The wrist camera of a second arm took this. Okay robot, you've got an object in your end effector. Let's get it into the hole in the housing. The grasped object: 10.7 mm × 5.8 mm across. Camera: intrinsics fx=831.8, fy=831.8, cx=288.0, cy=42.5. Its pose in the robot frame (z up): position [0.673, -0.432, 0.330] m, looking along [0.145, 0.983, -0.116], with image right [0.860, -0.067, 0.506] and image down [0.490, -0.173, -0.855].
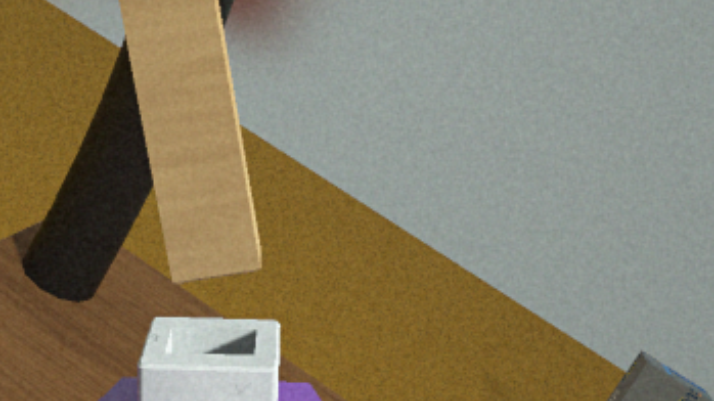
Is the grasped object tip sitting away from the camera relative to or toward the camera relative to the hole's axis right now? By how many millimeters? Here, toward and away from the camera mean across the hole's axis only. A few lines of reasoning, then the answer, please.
Leading end at [218, 268], hole at [212, 340]
Gap along the axis ≈ 10.8 mm
Pushed straight in, it lands at [217, 349]
Its miss has a component of 8.5 px toward the camera
Scale that way ≈ 4.18 px/mm
Offset = 8.5 / 4.18 = 2.0 mm
Answer: Toward, 2.0 mm
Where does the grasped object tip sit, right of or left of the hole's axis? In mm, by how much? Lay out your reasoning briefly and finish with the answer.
Leading end at [218, 268], hole at [212, 340]
Gap along the axis ≈ 10.8 mm
Pushed straight in, it lands at [217, 349]
Its miss has a component of 5.0 px right
Scale that way ≈ 7.91 px/mm
Offset = 5.0 / 7.91 = 0.6 mm
Answer: Right, 0.6 mm
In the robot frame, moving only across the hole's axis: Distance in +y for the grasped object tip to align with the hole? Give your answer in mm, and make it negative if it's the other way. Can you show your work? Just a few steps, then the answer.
Move right ≈ -0.6 mm, along [0.88, 0.01, 0.48]
Move away from the camera ≈ 2.0 mm, along [-0.01, 1.00, -0.01]
y: -0.6 × 0.01 + 2.0 × 1.0 = 2.0 mm
Answer: +2.0
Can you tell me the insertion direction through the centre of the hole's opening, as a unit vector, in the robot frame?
[0.48, 0.00, -0.88]
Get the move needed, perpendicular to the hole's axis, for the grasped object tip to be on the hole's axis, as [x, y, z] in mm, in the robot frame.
[-0.6, 2.0, -0.3]
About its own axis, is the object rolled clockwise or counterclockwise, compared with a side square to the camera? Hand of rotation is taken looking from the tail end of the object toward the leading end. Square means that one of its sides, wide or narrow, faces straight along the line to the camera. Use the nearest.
Clockwise
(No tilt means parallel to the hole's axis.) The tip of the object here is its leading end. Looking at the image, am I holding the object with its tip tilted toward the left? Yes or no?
No
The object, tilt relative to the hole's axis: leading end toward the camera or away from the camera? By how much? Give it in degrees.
Toward, 1 degree
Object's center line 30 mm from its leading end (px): [175, 31]
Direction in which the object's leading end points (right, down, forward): [0.15, 0.97, 0.16]
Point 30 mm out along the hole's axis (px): [216, 113]
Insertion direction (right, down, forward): [-0.03, 0.98, 0.17]
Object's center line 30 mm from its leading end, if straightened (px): [222, 28]
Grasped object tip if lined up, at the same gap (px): [213, 261]
